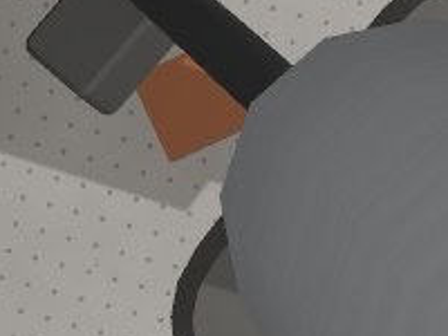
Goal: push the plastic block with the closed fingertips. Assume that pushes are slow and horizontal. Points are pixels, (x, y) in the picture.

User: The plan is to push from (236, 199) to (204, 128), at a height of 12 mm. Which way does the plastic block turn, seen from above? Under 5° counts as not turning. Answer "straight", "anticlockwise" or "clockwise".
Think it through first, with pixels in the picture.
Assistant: In the picture, it goes mostly up.
The center of mass is at (194, 102).
The push's line passes through the center of mass.
Pushing up, through the center of mass, slides it with almost no turn.
Answer: straight
